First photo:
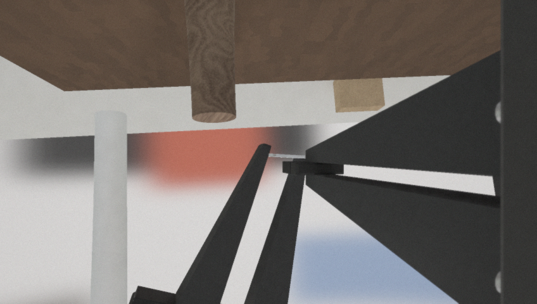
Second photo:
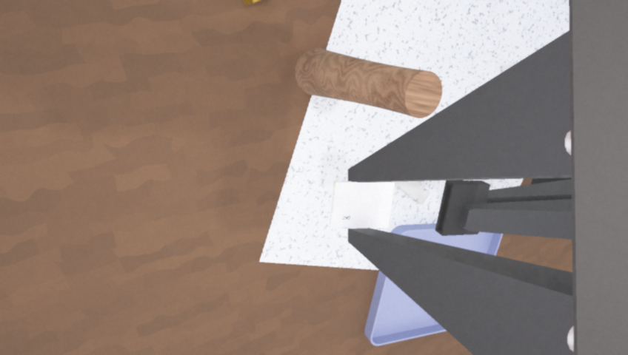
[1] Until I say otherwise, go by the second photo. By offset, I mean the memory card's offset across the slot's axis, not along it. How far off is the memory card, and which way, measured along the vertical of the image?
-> 2 mm toward the top

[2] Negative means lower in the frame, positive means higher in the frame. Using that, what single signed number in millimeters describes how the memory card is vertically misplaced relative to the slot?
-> +2 mm

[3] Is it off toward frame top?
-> Yes

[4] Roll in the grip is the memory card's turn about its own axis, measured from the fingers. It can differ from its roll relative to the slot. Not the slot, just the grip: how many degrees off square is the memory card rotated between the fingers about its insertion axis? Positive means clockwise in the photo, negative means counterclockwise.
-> 16°

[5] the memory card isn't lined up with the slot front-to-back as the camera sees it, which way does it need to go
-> forward, toward the camera

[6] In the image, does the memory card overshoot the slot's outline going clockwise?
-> No.

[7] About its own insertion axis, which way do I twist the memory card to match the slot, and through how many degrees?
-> Clockwise, through 3 degrees.
